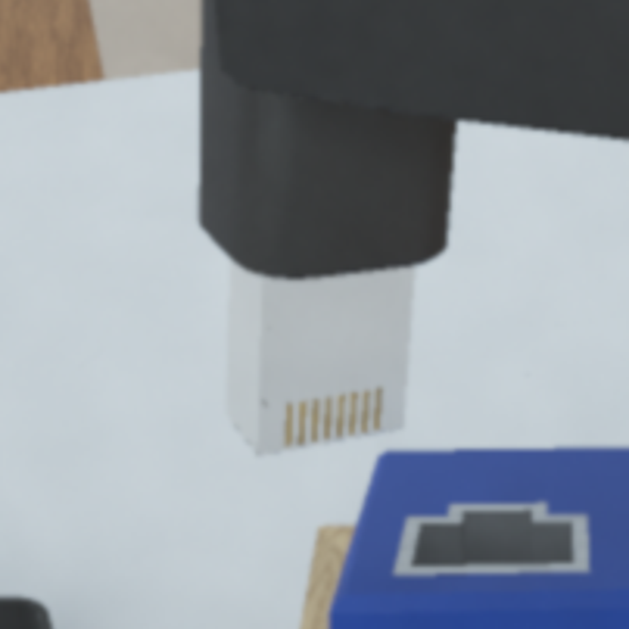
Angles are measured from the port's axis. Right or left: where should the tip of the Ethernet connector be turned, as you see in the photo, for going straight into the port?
right

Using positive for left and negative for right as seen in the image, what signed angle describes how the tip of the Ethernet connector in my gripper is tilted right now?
6°

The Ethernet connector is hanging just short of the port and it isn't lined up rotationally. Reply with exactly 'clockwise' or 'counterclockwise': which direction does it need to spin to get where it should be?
clockwise

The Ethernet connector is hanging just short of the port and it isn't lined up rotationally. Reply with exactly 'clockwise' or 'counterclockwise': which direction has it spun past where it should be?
counterclockwise

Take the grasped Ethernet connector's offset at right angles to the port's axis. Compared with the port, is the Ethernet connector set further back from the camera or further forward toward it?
Further back

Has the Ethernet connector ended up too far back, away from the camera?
Yes

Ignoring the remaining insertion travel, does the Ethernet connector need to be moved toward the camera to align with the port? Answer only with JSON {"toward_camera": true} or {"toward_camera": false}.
{"toward_camera": true}

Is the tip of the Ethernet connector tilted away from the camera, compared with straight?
Yes

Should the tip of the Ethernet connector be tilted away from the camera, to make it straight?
No

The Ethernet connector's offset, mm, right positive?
-13.2 mm

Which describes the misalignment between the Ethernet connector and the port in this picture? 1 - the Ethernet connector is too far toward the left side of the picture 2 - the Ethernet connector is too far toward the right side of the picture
1
